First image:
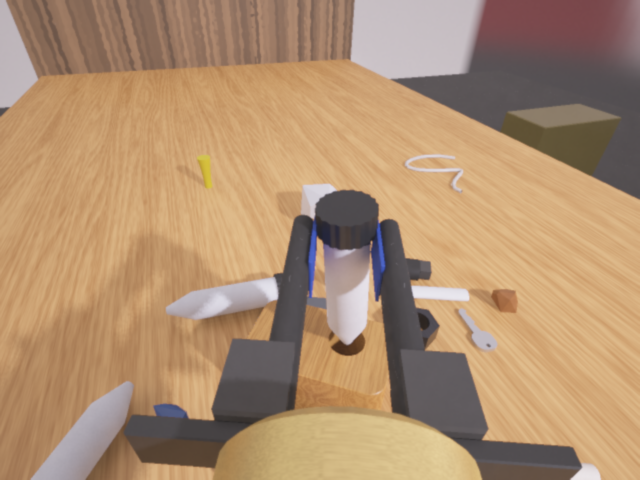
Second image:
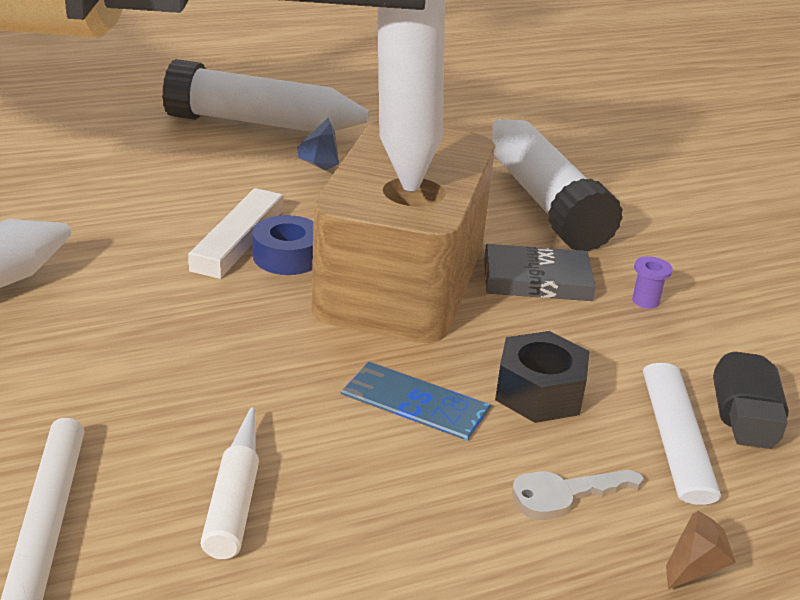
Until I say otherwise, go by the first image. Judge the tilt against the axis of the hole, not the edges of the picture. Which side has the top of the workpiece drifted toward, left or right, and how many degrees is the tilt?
Left, 4°
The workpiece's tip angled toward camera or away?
away
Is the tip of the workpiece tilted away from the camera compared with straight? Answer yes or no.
yes
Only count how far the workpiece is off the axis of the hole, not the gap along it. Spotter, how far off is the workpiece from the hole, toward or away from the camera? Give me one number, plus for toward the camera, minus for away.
+1.3 mm
